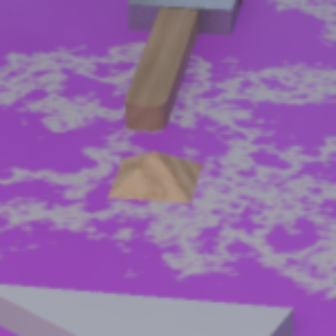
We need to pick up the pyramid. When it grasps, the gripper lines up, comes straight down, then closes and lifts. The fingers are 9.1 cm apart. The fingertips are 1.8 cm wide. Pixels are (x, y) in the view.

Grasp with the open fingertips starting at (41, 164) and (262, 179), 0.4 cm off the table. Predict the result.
It slips out of the fingers as they lift.
